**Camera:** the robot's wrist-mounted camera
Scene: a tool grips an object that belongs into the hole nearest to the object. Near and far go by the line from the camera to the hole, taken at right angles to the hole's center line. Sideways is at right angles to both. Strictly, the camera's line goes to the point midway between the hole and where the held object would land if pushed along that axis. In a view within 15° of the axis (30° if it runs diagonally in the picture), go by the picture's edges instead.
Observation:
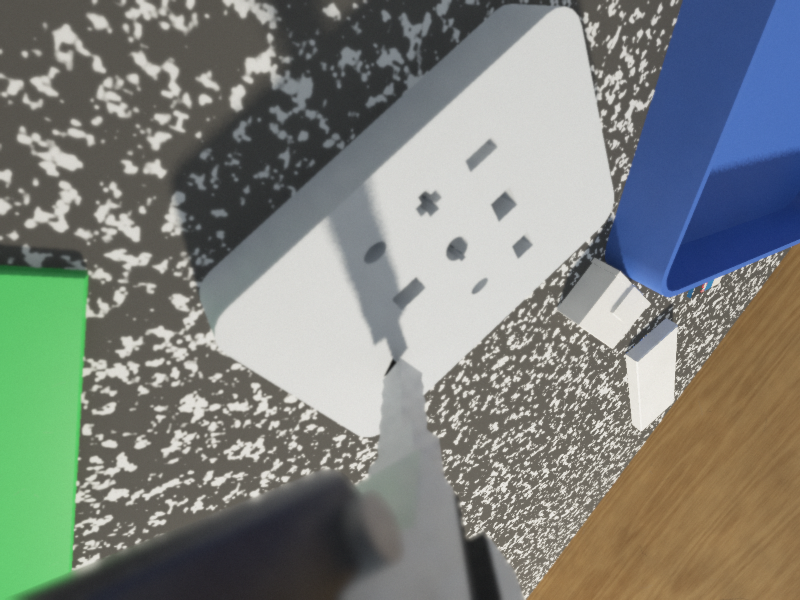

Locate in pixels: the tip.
x=402, y=364
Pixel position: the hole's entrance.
x=393, y=367
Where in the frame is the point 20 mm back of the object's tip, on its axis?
x=402, y=403
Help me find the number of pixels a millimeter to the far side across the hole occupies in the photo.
2.5
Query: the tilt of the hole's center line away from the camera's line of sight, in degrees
51°
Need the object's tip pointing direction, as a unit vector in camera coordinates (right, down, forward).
[0.00, -0.29, 0.96]
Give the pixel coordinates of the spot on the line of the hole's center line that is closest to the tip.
x=395, y=370
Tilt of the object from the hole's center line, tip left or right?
right
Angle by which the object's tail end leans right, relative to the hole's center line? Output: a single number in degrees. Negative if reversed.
-16
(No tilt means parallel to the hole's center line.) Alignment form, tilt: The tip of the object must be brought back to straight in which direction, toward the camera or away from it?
The tip must be brought back 31° toward the camera.
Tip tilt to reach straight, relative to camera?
31° toward the camera.
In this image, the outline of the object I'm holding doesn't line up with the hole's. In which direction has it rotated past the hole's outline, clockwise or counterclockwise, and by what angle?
Counterclockwise, 15°.
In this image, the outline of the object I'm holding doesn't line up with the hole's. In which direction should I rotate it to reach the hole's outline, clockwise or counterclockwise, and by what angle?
Clockwise, 15°.
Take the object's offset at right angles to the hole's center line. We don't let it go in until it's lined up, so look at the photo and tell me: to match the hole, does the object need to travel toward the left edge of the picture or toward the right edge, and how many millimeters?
Toward the left edge, 2.4 mm
